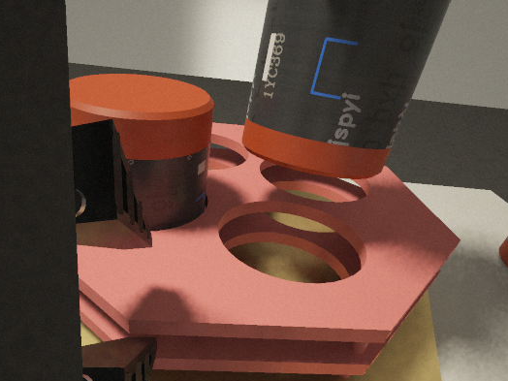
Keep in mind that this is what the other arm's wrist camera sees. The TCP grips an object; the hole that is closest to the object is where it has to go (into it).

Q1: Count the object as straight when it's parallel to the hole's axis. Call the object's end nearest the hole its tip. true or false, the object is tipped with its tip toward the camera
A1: true
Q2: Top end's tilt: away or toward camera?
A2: away
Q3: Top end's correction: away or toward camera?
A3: toward
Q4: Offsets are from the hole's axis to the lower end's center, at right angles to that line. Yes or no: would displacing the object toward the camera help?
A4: Yes
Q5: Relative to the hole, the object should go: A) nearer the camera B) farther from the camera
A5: A
